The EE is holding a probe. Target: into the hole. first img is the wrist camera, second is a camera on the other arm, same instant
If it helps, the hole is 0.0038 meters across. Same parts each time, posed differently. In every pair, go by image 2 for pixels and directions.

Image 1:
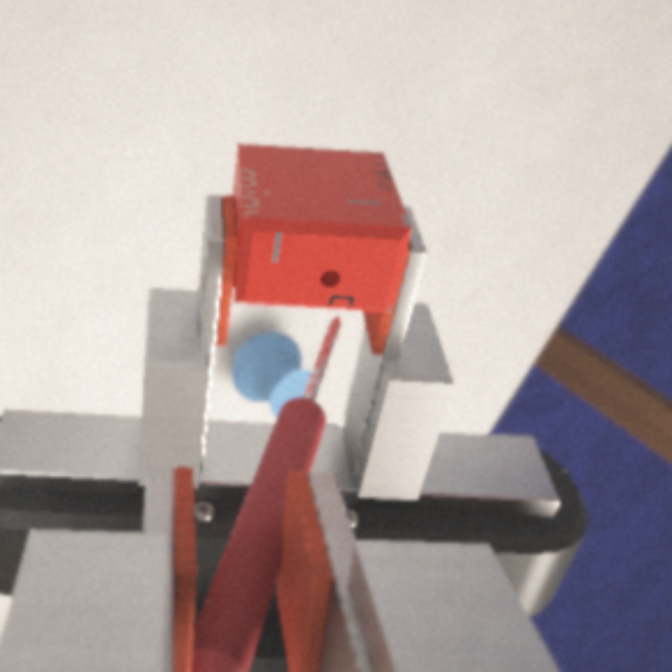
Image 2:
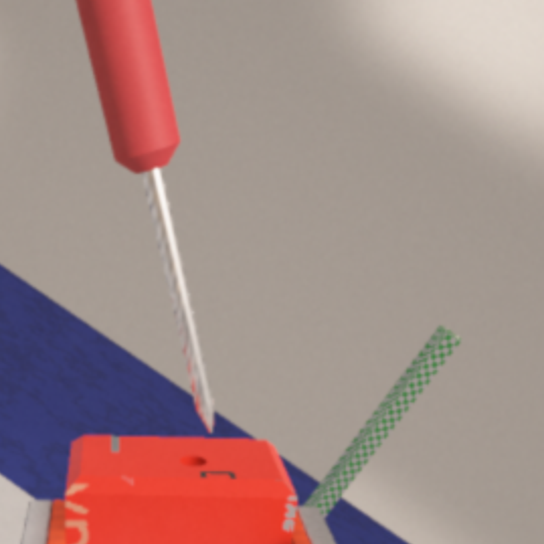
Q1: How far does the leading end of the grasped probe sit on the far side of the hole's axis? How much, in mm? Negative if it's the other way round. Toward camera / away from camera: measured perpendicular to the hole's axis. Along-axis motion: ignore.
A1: -4.0
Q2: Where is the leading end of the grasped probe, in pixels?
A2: (211, 432)
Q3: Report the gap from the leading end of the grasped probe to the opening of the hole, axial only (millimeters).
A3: 5.9 mm

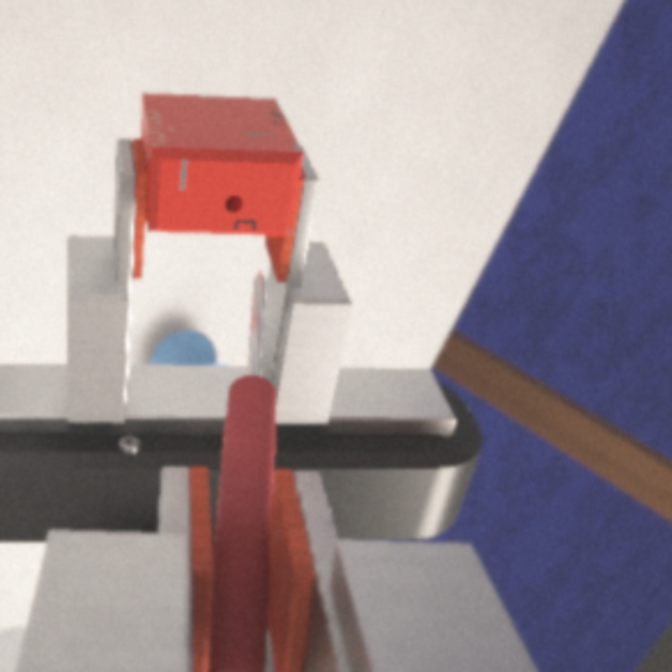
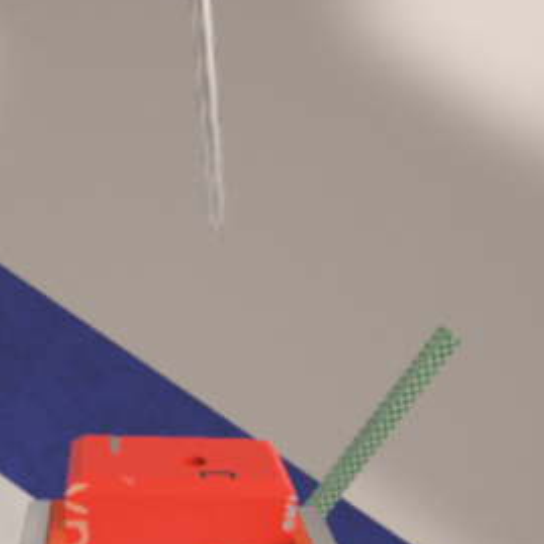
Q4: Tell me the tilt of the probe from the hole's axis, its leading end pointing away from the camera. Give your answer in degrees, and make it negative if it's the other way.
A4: 8
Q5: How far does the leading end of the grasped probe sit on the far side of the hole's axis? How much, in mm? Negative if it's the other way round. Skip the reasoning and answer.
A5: -0.2
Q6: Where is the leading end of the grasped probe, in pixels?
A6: (219, 243)
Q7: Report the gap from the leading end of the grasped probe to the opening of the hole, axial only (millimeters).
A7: 28.6 mm

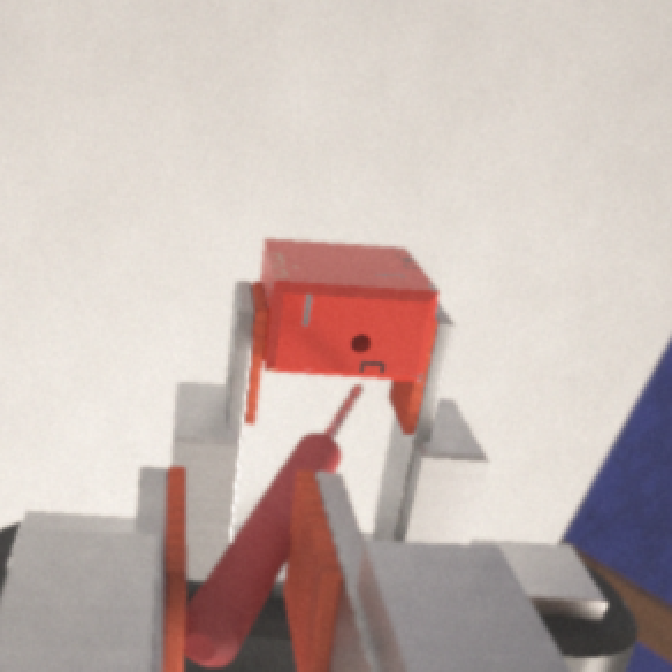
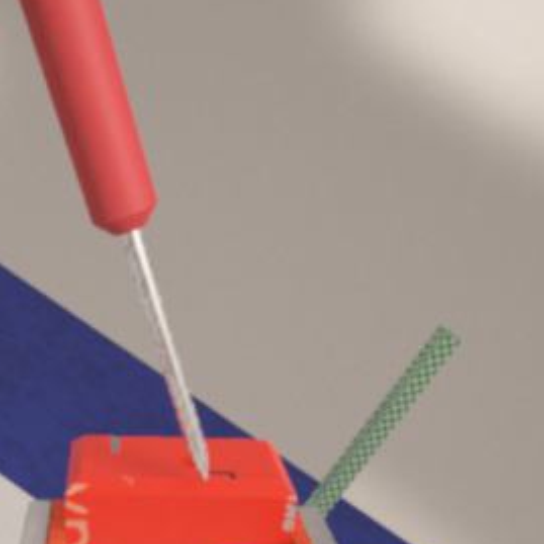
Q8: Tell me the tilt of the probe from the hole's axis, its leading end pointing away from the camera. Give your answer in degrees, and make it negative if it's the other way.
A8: 3
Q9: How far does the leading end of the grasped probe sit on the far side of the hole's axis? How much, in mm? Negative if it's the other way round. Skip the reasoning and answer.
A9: -7.6
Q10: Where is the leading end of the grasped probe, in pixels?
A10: (206, 480)
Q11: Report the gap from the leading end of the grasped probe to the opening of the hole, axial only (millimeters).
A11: 0.6 mm

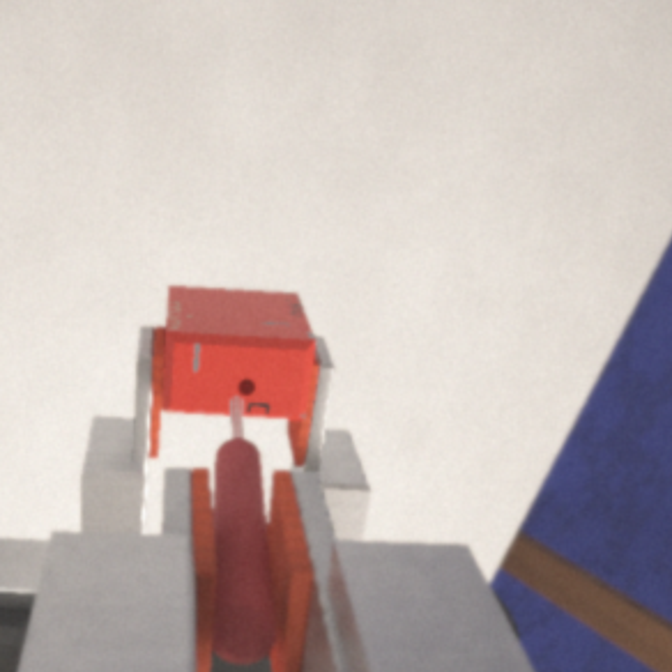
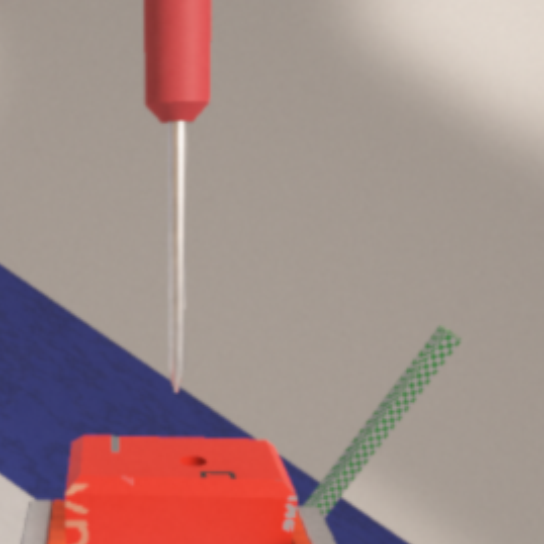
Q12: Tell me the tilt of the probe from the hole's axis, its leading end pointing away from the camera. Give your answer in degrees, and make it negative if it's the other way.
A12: -5
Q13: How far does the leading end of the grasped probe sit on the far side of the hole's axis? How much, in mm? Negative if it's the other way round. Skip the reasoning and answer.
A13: 1.4
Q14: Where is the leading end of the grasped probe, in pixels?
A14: (176, 392)
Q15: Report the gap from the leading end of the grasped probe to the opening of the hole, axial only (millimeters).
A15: 9.2 mm

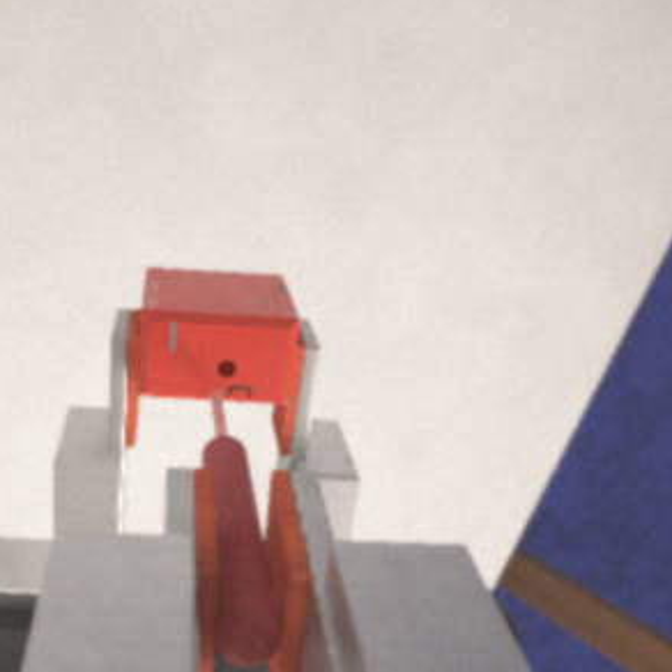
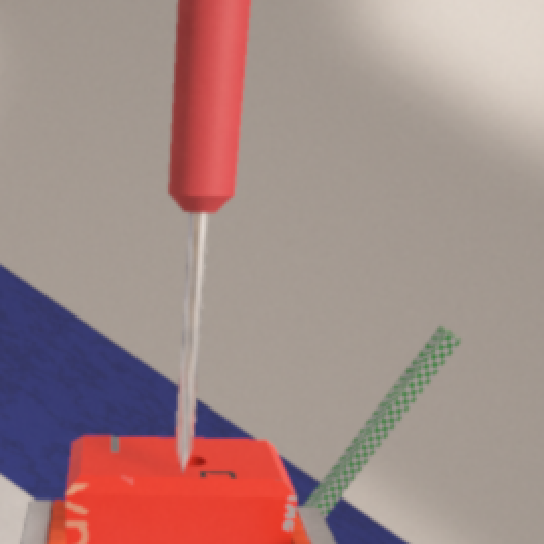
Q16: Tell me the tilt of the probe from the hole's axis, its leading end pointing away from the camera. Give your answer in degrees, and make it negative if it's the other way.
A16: -3
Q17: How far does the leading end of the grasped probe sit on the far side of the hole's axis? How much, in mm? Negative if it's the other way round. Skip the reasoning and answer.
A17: -4.8
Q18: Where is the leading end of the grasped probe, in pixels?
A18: (182, 473)
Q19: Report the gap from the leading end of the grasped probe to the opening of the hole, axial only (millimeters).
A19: 0.2 mm

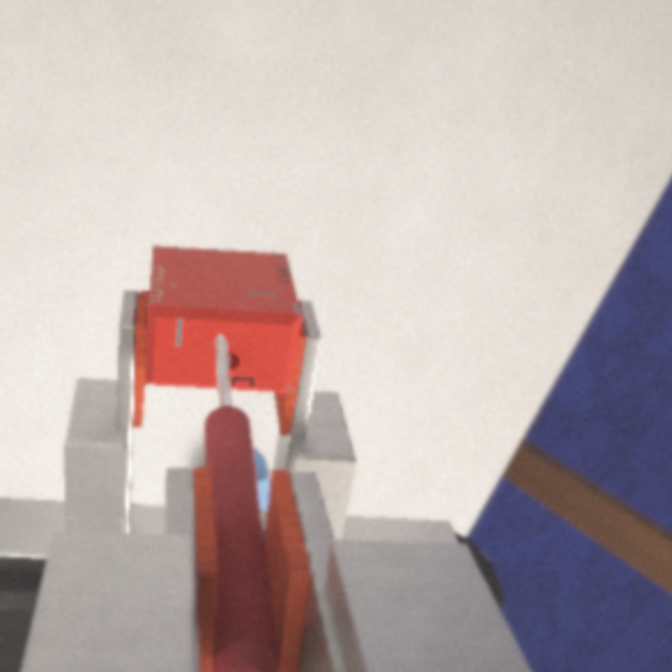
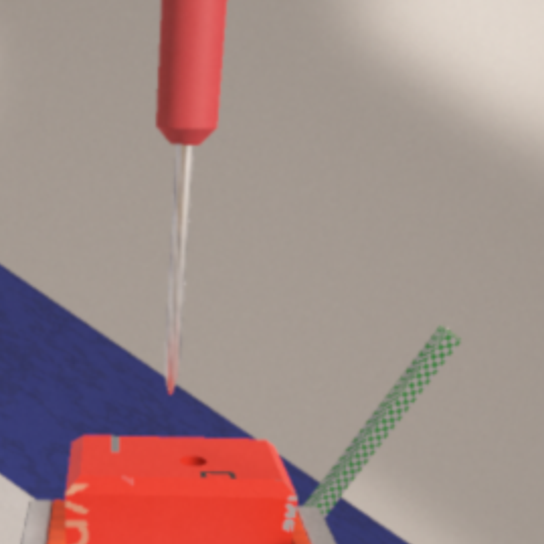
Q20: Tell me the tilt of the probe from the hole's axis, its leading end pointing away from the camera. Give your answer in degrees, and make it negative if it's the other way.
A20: 0
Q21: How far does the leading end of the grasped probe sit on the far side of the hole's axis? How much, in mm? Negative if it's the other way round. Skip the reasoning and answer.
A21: 8.6
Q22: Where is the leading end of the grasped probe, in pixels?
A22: (170, 394)
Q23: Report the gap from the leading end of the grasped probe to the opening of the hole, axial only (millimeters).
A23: 6.5 mm
